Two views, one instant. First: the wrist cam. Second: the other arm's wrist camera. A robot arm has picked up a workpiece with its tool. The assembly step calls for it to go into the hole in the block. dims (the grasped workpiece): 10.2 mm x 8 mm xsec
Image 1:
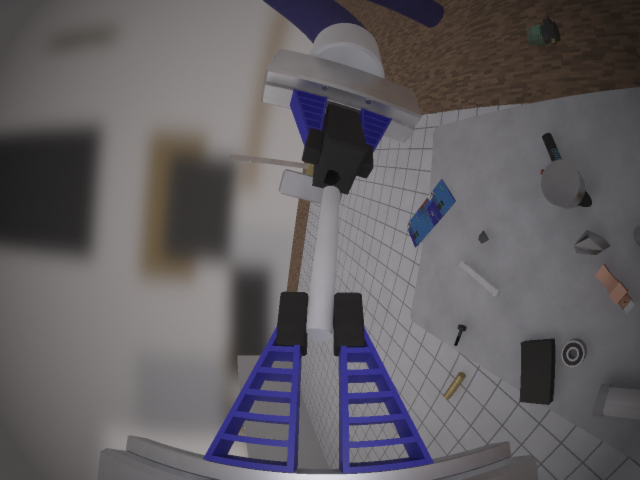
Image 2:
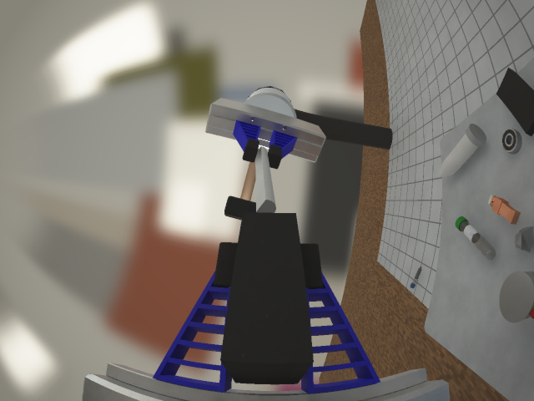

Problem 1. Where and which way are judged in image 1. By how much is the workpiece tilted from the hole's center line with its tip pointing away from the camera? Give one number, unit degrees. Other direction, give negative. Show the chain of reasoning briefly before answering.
If it were straight, the workpiece would be seen about 37° from end-on
It's seen about 34° from end-on
Its tail end leans 37 - 34 = 3° nearer to the camera, so its tip points further from the camera
Answer: 3

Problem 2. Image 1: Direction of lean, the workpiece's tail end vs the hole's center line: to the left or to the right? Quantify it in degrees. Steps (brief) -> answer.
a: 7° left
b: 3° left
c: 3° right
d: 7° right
Tip at (330, 193)
50 mm back along its center line: (324, 261)
If it were straight, that would be at (331, 265)
The difference has a component of 6.6 px to the left
At about 2.39 px/mm, that's 6.6 / 2.39 = 2.8 mm
Its tail end leans asin(2.8 / 50) = 3° that way, so its tip points to the right
Answer: b

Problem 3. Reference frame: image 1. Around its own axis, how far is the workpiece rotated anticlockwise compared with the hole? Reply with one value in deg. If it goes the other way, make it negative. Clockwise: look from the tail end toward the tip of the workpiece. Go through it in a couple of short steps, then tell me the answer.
Across its tip, its midline runs from (323, 194) to (337, 192)
Matched to the hole, that would run from (323, 191) to (337, 195)
So it's rolled about 34° anticlockwise
Answer: 34

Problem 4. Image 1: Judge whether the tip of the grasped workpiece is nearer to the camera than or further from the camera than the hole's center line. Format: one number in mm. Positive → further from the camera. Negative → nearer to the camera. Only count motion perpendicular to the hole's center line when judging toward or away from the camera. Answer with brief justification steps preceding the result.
Tip at (330, 193), hole at (330, 177)
Gap along the axis ≈ 11.2 mm
Pushed straight in, it lands at (330, 182)
Its miss has a component of 4.2 px further from the camera
Scale that way ≈ 1.41 px/mm
Offset = 4.2 / 1.41 = 3.0 mm
Answer: 3.0
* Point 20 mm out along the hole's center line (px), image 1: (330, 198)
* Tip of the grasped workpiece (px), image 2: (265, 208)
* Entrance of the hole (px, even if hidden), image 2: (263, 227)
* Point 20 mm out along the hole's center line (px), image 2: (264, 203)
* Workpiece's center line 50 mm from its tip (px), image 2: (262, 168)
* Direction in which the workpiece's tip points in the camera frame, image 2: [0.05, 0.52, -0.85]
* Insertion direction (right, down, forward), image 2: [-0.02, 0.55, -0.84]
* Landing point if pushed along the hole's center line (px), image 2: (265, 222)

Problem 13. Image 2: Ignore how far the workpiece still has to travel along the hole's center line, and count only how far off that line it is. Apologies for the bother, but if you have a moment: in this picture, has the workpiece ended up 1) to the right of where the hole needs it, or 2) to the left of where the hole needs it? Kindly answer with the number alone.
1

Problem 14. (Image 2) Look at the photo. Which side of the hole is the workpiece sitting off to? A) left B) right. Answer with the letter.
B
